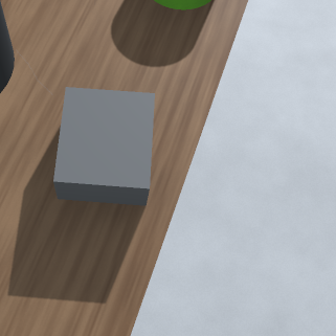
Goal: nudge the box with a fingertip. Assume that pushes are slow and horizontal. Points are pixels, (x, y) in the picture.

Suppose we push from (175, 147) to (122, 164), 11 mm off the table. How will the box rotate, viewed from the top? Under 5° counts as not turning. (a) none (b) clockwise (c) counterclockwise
b
